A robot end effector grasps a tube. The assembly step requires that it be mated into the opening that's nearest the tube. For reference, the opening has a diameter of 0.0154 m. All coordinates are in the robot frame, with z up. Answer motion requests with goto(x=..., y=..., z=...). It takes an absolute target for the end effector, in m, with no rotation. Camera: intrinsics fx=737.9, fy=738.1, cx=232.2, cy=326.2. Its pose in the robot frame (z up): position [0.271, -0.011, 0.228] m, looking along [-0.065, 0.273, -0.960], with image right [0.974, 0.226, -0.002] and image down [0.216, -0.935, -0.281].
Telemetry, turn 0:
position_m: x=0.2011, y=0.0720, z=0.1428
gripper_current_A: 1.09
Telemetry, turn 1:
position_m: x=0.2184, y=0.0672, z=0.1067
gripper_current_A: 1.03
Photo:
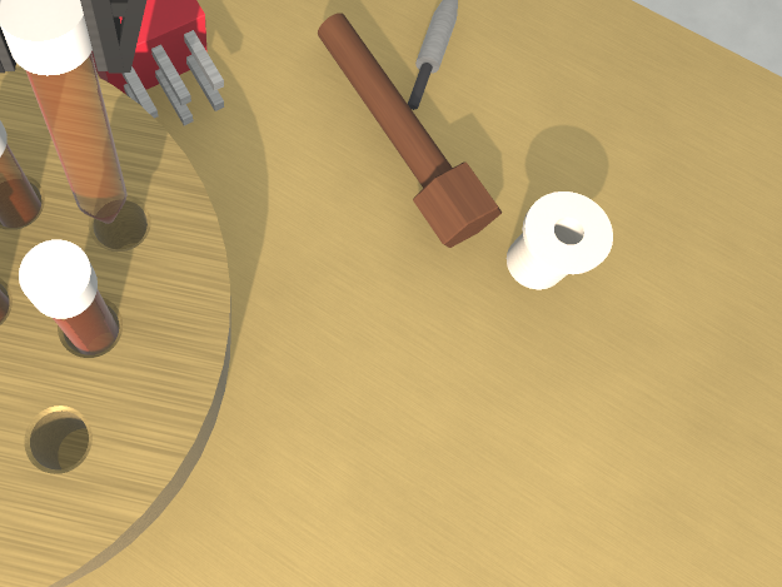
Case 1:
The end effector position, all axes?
x=0.2184, y=0.0672, z=0.1067
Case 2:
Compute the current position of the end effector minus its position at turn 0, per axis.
x=0.0173, y=-0.0048, z=-0.0361
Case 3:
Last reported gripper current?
1.03 A
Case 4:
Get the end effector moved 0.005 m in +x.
goto(x=0.2234, y=0.0672, z=0.1067)
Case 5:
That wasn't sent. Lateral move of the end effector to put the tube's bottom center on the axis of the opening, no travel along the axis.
goto(x=0.2190, y=0.0708, z=0.1067)
